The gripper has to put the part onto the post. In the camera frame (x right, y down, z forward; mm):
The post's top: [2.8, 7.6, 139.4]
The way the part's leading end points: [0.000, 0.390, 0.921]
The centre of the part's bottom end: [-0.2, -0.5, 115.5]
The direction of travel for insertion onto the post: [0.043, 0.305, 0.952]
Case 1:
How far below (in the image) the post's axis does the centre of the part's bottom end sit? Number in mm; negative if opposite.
-0.5
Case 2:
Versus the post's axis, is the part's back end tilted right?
yes
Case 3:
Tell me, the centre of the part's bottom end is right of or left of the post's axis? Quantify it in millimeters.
1.9 mm left
